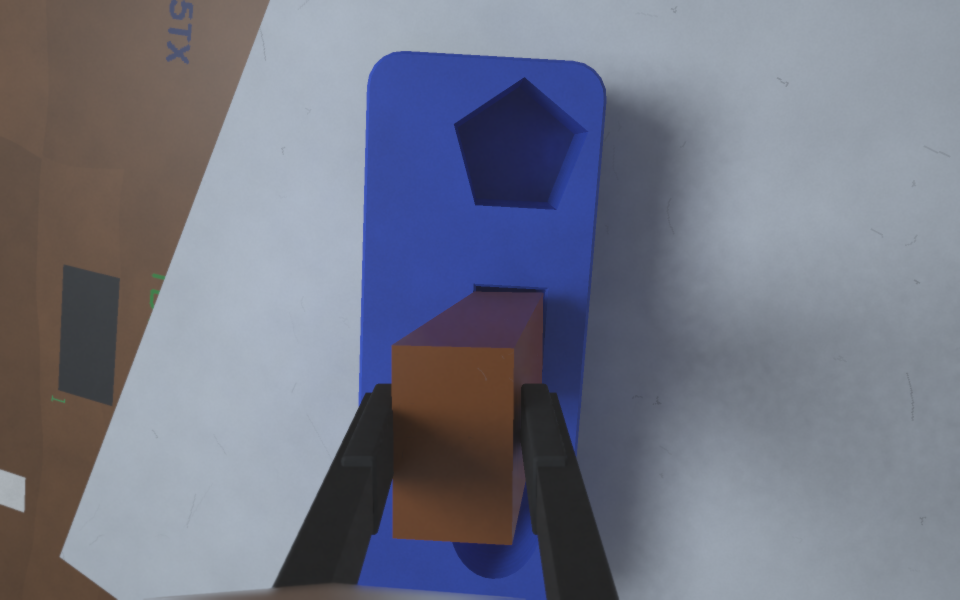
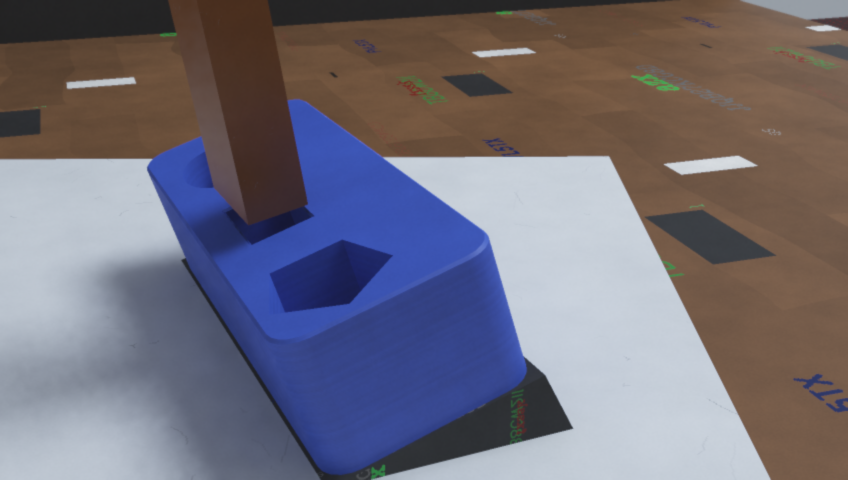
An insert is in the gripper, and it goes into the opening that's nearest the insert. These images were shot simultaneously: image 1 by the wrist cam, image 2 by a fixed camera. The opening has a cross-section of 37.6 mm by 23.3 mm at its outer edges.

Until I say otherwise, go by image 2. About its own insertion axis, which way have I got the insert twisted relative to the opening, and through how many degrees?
Counterclockwise, through 3 degrees.
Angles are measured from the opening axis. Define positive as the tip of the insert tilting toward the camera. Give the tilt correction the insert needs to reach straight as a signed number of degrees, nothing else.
4
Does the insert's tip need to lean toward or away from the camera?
It needs to lean toward the camera.
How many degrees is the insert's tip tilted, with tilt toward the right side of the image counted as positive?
-8°
